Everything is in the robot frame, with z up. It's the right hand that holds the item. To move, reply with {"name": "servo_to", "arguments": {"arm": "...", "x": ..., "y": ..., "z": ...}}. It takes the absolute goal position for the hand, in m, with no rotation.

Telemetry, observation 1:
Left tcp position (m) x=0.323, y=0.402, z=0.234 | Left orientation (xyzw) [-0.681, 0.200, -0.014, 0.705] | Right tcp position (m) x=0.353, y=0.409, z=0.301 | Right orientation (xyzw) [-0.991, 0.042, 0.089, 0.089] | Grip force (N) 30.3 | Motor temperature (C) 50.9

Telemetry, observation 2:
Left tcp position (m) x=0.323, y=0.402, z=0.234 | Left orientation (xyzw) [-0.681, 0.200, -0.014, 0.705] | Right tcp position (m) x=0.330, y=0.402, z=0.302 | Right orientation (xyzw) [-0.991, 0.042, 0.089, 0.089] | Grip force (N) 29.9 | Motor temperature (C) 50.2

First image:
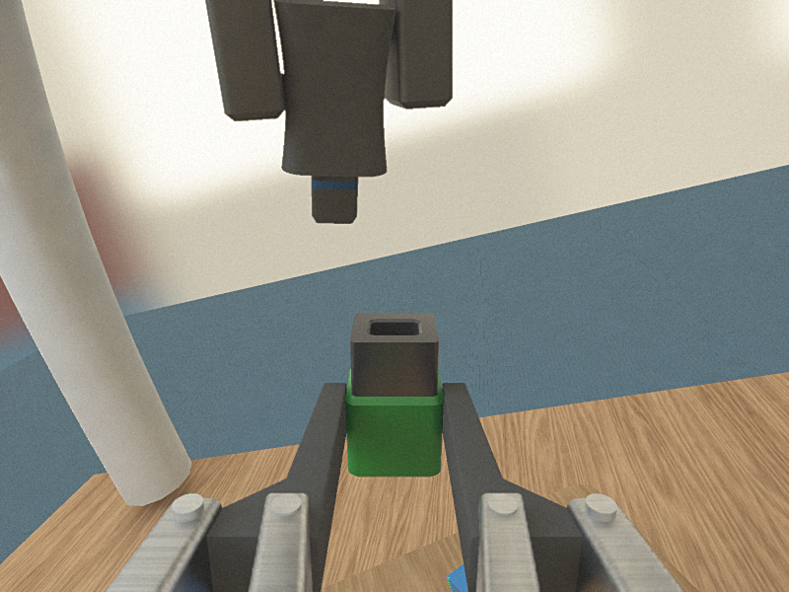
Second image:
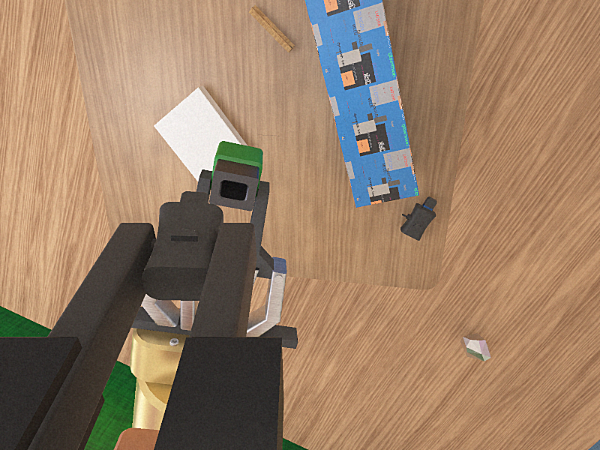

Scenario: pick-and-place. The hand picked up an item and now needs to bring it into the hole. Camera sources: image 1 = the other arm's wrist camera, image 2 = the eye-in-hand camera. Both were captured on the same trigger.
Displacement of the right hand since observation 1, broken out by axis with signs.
x=-0.023, y=-0.007, z=0.001
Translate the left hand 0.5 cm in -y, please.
{"name": "servo_to", "arguments": {"arm": "left", "x": 0.323, "y": 0.397, "z": 0.234}}
